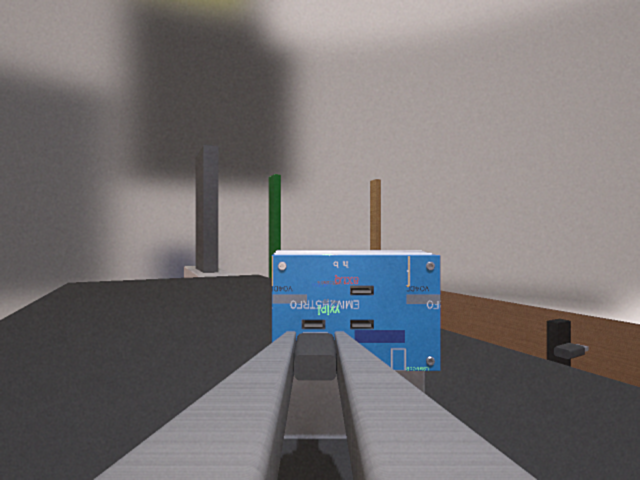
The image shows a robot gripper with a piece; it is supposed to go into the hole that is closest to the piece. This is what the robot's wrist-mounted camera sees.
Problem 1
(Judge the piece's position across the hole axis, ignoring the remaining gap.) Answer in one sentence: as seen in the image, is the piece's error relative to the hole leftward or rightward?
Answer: Its error is rightward.
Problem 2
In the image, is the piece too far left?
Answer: No
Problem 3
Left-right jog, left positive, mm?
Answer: 1 mm
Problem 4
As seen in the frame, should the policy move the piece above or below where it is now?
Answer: Above
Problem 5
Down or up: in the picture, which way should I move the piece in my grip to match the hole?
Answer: up
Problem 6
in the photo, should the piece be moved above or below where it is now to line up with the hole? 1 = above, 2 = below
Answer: 1
